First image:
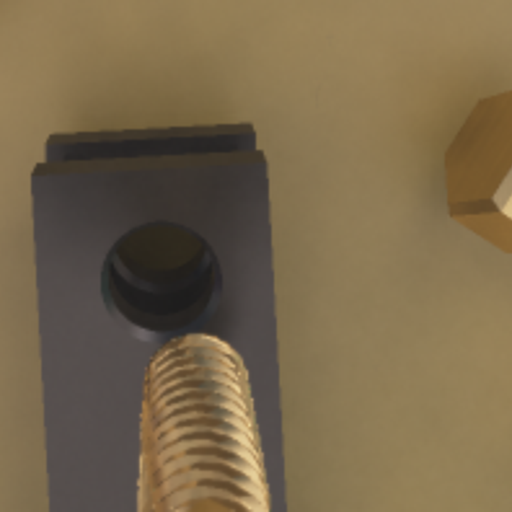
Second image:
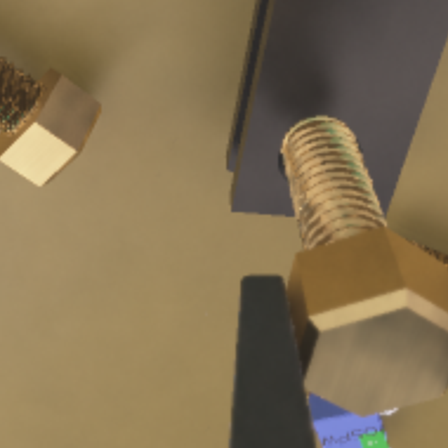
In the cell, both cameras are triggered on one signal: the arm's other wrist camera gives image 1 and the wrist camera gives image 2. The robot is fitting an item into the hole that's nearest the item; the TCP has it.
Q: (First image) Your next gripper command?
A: Shift the item 0.0047 m left and 0.0106 m closer to the camera. Then guide it straight in.
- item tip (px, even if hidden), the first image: [195, 382]
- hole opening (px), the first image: [161, 282]
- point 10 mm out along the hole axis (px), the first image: [161, 316]
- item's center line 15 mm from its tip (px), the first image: [200, 455]
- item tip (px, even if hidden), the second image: [317, 144]
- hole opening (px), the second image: [319, 159]
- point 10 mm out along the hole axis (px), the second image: [328, 187]
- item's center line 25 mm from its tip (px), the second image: [341, 225]
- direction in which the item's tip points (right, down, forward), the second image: [-0.02, -0.48, 0.88]
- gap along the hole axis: 0.0091 m
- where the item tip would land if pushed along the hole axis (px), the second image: [310, 119]
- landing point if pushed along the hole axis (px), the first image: [192, 347]
